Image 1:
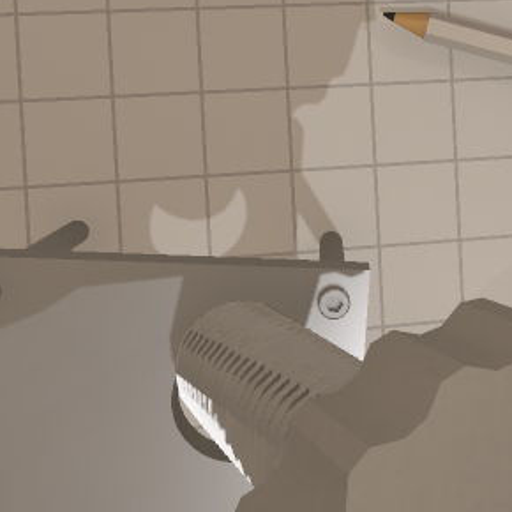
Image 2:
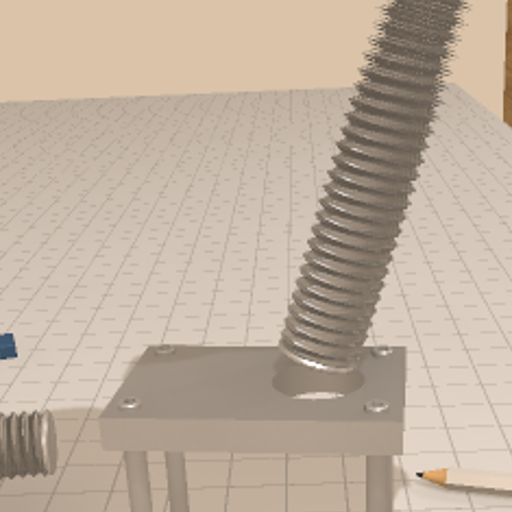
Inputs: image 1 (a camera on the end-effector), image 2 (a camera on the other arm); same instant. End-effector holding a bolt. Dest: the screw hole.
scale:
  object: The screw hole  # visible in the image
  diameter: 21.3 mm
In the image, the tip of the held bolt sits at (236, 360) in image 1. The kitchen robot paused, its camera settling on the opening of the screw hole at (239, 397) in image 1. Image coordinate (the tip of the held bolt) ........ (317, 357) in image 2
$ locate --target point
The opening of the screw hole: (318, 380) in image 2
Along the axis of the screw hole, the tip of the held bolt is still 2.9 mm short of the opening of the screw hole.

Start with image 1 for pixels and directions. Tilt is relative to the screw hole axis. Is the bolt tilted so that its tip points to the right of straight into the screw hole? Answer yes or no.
no

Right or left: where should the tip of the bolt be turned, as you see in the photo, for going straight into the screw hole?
right

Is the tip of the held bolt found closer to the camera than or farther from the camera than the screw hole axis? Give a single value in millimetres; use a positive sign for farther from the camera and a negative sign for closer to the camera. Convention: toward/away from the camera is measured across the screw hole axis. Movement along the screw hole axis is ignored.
-6.5

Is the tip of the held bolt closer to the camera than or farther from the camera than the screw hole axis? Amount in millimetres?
6.5 mm closer

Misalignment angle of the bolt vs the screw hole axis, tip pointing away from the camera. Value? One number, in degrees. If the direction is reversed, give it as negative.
7

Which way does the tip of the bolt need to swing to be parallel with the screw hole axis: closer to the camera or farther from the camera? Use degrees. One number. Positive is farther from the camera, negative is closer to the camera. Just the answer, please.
-7

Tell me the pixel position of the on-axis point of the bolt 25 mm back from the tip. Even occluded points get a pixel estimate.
(279, 397)

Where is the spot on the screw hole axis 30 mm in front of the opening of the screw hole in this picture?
(222, 464)

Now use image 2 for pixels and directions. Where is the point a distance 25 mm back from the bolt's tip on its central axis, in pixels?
(348, 256)

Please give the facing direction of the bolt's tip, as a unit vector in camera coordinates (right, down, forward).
[-0.27, 0.90, 0.35]

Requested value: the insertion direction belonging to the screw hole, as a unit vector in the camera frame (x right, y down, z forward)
[0.04, 0.92, 0.38]

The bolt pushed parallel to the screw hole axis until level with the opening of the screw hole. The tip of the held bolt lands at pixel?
(317, 368)

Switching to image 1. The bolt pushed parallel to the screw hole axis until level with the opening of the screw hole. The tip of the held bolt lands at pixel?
(237, 355)
